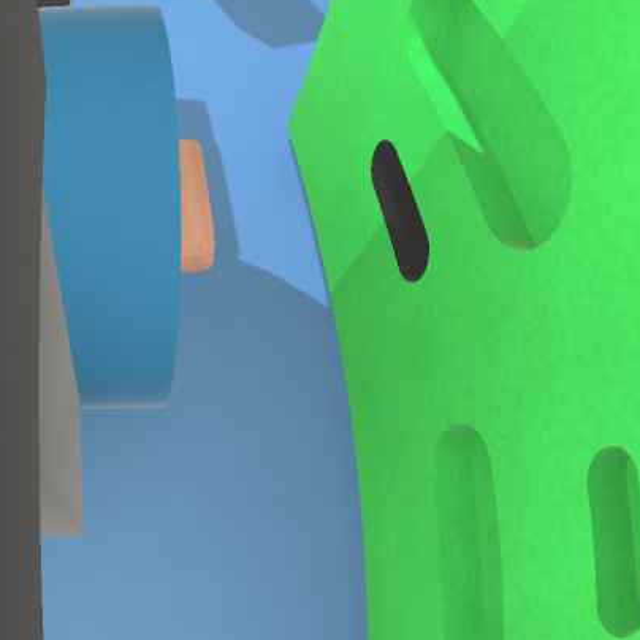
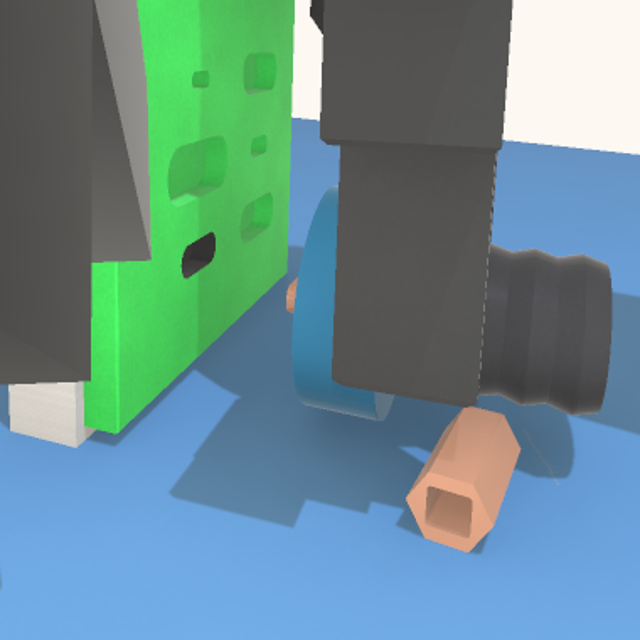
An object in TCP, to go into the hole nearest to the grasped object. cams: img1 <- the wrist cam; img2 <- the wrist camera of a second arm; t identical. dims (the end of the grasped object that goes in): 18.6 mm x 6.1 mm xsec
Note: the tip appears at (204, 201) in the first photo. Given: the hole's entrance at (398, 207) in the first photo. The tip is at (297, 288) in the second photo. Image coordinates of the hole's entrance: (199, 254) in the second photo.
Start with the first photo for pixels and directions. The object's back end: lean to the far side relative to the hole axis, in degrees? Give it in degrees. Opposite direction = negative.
0.7
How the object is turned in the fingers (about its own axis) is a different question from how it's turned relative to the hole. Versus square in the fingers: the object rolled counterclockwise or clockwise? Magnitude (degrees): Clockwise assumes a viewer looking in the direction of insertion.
0.0°
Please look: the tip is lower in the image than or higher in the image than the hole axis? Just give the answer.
Lower
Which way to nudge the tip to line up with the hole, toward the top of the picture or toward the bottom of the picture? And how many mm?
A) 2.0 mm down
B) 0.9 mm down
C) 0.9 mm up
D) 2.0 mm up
C
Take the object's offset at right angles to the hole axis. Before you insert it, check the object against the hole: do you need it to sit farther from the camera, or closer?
Closer
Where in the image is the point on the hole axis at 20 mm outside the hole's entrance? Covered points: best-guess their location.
(245, 195)
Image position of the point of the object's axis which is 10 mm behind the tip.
(120, 201)
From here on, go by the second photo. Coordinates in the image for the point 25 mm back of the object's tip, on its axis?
(418, 307)
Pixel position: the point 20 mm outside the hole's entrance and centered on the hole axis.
(283, 265)
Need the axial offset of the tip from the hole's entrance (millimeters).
23.9 mm
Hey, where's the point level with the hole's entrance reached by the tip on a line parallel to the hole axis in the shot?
(195, 274)
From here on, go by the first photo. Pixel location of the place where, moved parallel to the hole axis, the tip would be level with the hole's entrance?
(380, 212)
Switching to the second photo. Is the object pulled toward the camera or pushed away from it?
pulled
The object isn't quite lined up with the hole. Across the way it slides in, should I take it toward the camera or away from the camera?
away
